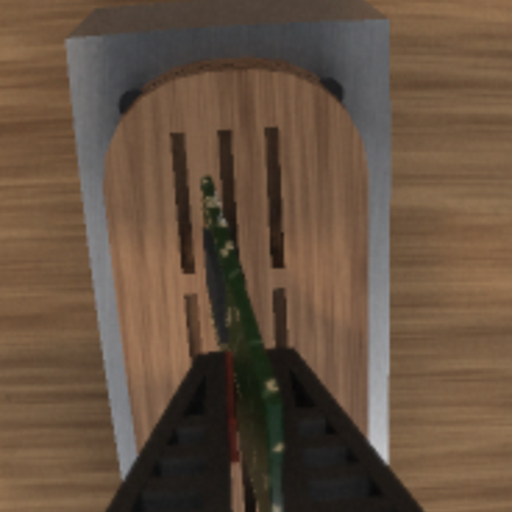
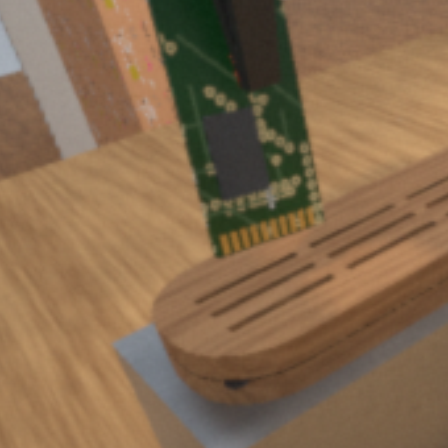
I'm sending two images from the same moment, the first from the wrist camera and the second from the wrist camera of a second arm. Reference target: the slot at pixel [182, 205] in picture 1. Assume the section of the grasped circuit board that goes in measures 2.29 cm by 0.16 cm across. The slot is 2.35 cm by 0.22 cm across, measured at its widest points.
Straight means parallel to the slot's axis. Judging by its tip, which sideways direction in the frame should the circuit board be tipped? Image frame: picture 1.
Right

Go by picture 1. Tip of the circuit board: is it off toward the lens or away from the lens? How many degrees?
Toward the lens, 6°

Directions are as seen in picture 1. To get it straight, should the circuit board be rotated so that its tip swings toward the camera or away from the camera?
Away from the camera

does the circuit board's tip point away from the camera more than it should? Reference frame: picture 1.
no

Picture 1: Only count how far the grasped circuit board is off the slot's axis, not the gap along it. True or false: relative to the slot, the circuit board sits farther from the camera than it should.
True

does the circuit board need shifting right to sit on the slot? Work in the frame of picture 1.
no

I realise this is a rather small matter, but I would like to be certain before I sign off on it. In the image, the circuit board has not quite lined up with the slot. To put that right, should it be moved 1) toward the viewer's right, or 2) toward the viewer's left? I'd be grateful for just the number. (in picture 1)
2
